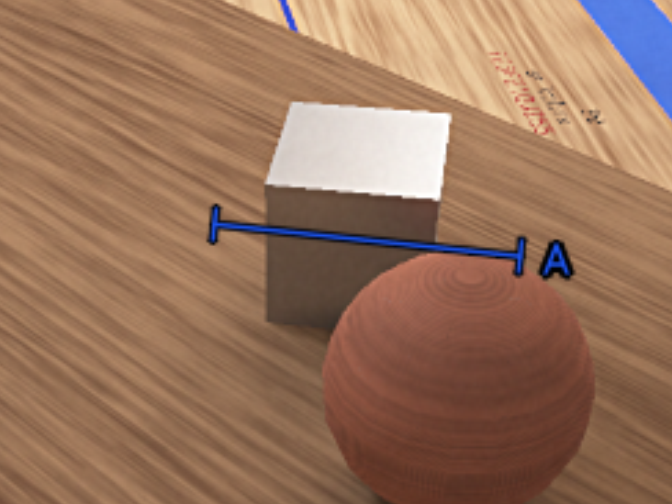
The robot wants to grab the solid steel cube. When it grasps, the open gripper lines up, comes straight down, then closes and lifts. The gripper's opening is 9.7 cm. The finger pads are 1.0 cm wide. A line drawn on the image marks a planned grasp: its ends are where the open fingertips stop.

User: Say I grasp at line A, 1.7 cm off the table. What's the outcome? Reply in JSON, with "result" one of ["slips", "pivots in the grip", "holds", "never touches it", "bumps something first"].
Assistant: {"result": "holds"}
